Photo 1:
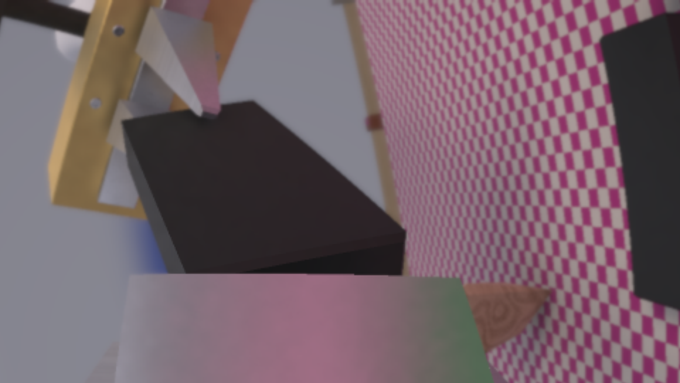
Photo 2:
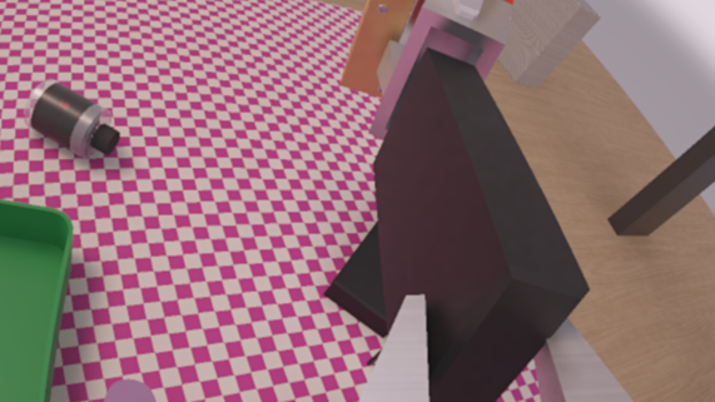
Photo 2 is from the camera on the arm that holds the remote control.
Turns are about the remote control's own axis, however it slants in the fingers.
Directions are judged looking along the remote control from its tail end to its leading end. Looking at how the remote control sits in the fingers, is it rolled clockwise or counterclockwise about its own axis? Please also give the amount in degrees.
clockwise, 24°
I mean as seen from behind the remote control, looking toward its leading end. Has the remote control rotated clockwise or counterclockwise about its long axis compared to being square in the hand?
clockwise
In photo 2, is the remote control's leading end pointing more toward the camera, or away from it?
away
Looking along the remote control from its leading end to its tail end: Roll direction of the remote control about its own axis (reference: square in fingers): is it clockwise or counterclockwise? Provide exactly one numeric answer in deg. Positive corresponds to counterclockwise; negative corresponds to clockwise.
24
